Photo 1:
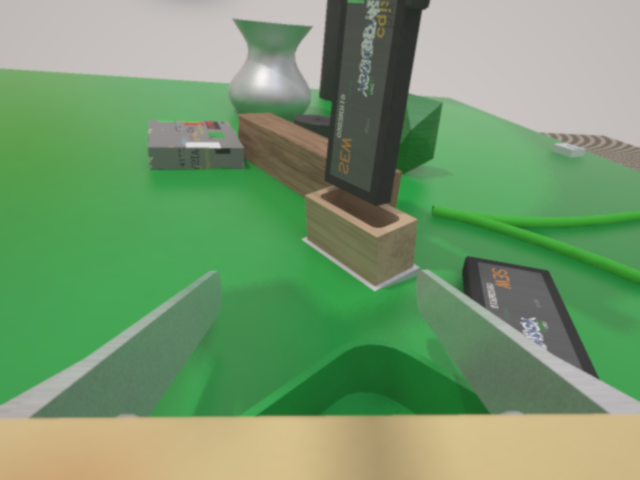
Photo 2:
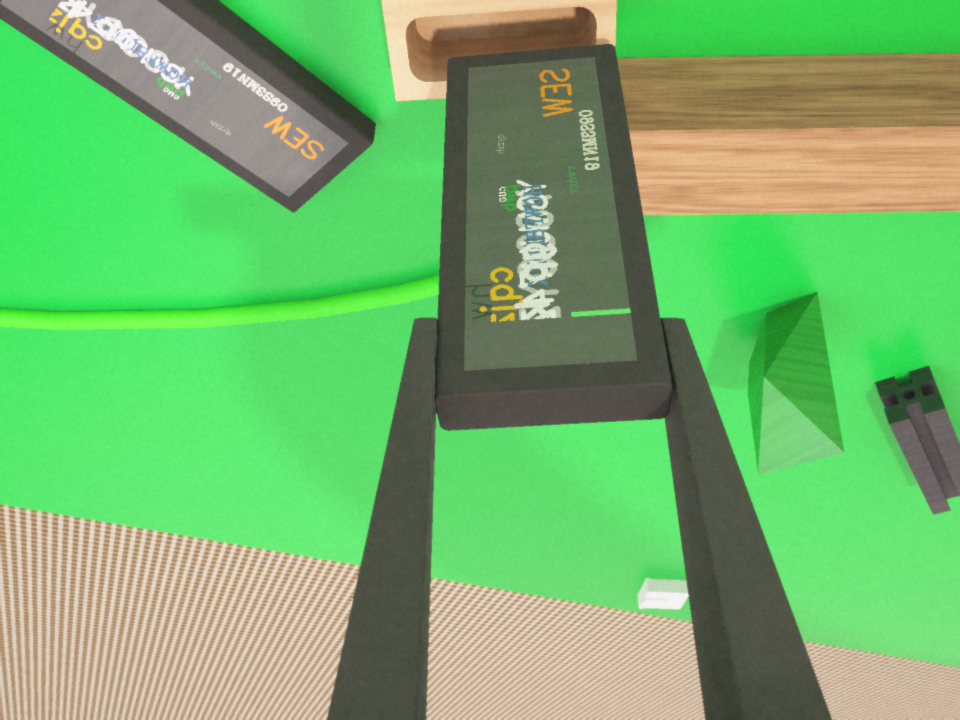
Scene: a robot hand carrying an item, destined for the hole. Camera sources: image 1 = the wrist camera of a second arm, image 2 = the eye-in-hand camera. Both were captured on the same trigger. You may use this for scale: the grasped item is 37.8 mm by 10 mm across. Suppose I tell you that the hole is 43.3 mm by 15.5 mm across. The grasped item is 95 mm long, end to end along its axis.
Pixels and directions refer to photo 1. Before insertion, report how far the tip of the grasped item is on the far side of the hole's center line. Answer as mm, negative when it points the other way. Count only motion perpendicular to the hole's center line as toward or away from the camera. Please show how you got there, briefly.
Photo 1: tip at [355, 191], hole at [358, 206]
Photo 2: tip at [531, 69], hole at [501, 45]
Let g be the gap along the axis, d the offset away from photo 1's camera, and s the offset to the right in photo 1
s ≈ -1.2 mm
In photo 1 it looks 7.3 mm out along the axis: 0.89 g + 0.46 d = 7.3
In photo 2 it looks 6.9 mm across the axis (right is positive): 0.79 d - 0.61 s = 6.9
Solving: g = 4.2 mm, d = 7.8 mm
Answer: 7.8
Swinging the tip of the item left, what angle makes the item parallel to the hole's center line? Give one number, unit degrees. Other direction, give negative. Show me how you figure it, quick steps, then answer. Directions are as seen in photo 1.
Tip at [355, 191]
50 mm back along its center line: [370, 80]
If it were straight, that would be at [357, 82]
The difference has a component of 13.0 px right
At about 2.38 px/mm, that's 13.0 / 2.38 = 5.5 mm
Its rear end leans asin(5.5 / 50) = 6° that way, so its tip points left
Answer: -6
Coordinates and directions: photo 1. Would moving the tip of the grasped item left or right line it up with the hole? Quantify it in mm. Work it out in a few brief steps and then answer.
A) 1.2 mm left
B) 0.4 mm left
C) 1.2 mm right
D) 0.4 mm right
Tip at [355, 191], hole at [358, 206]
Gap along the axis ≈ 4.2 mm
Pushed straight in, it lands at [355, 199]
Its miss has a component of 2.6 px left
Scale that way ≈ 2.12 px/mm
Offset = 2.6 / 2.12 = 1.2 mm
Answer: C
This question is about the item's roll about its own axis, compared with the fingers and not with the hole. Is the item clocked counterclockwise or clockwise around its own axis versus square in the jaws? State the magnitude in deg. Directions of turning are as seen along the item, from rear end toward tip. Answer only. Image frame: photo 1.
6° counterclockwise
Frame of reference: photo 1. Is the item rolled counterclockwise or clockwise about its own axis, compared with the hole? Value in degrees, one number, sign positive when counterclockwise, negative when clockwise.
1
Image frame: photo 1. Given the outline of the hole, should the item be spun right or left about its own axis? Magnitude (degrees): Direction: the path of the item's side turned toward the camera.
1° left
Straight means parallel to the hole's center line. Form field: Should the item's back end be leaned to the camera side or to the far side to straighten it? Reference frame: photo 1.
The back end should be leaned 6° to the camera side.
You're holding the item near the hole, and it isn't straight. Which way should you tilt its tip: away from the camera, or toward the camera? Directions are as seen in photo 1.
away
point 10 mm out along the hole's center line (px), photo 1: [358, 187]
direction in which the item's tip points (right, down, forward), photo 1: [-0.09, 0.90, 0.43]
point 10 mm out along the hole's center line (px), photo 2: [501, 64]
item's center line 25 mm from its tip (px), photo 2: [535, 137]
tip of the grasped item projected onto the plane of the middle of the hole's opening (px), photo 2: [531, 61]
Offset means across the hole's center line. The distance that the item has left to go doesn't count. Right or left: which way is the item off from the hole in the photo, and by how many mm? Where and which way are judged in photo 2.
Right, 6.7 mm
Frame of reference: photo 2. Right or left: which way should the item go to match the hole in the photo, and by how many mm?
Left, 6.7 mm
